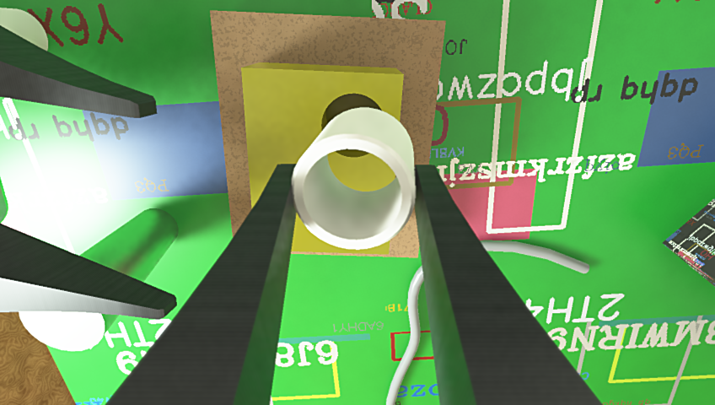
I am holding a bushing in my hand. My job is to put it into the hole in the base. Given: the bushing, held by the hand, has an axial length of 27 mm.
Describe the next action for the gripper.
Tilt the bushing's back end 7.0 degrees right, pivoting on its leading end. Shift the bushing 3.4 mm left and 5.3 mm down in the image. Then guide it straight in.

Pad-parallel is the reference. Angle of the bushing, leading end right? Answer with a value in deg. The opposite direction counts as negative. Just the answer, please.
6.8
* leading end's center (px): (364, 156)
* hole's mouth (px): (353, 126)
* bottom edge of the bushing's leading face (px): (364, 200)
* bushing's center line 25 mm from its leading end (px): (352, 193)
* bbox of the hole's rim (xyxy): [321, 93, 385, 157]
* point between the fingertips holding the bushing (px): (356, 174)
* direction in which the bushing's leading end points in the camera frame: [0.12, -0.41, 0.90]
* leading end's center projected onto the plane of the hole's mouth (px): (361, 113)
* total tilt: 7.1 degrees
